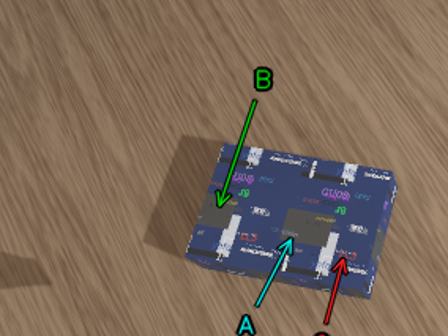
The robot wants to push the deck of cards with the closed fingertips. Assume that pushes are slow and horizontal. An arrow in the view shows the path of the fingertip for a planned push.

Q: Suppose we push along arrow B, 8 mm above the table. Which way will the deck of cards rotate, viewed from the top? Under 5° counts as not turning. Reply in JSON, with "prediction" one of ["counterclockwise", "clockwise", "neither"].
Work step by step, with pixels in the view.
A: The push goes from (254, 101) to (219, 205).
In the view, it goes mostly down.
The center of mass is at (296, 220).
The push's line passes left of the center of mass.
Pushing down, left of the center of mass, turns it counterclockwise.
Answer: {"prediction": "counterclockwise"}
